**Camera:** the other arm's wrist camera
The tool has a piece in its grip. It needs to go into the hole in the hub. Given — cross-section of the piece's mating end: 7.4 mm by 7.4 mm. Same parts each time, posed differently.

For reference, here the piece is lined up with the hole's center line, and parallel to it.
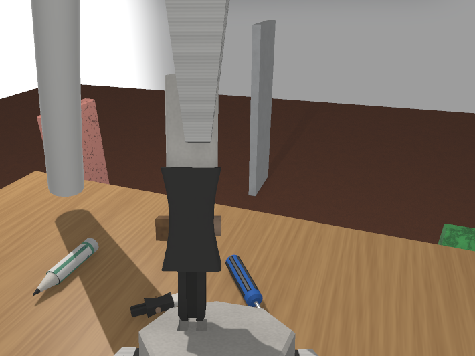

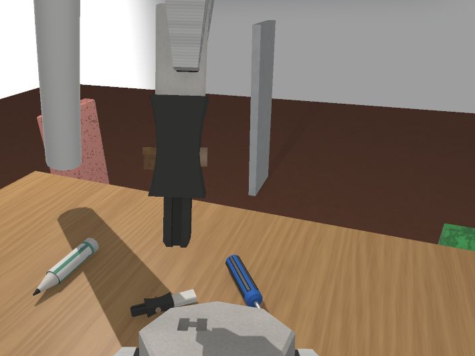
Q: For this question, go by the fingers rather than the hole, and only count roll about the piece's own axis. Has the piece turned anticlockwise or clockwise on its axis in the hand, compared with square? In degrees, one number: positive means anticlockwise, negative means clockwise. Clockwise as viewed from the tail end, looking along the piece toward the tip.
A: 0
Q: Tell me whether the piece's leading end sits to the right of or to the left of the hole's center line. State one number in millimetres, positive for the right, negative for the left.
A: -4.3
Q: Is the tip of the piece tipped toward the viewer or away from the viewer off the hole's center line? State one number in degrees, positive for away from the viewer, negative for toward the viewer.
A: 2
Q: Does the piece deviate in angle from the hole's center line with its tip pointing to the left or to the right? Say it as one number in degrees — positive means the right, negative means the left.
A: -2
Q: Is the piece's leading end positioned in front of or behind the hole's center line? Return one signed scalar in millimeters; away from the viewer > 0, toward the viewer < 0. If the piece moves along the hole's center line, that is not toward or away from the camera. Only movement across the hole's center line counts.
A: 6.4
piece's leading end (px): (177, 244)

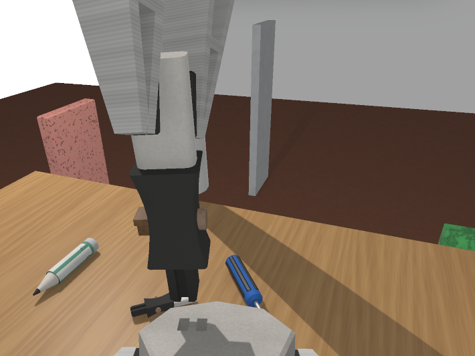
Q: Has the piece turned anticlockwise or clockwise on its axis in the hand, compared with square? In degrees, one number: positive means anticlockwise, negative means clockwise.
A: 20
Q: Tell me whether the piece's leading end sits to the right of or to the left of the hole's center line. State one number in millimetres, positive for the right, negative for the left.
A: -1.9
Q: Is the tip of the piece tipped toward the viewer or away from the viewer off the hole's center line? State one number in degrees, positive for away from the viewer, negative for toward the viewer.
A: 24
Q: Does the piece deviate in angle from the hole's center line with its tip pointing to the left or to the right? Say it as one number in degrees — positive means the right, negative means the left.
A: 6
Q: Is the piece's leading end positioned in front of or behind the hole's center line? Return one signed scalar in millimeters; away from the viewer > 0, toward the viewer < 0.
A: 3.2
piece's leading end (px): (185, 294)

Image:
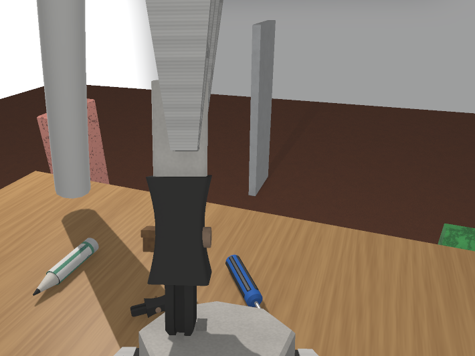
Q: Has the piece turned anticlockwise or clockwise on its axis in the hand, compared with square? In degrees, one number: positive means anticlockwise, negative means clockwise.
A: -2
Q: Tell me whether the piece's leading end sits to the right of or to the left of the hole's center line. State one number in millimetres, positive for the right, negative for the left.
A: -3.1
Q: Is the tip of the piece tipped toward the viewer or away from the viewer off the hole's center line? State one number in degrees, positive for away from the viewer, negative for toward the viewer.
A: 0
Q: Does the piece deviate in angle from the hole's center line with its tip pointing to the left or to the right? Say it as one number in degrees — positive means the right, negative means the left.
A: 0
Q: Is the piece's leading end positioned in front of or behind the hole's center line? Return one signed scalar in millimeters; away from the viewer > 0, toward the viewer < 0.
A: -4.0
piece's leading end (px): (181, 330)
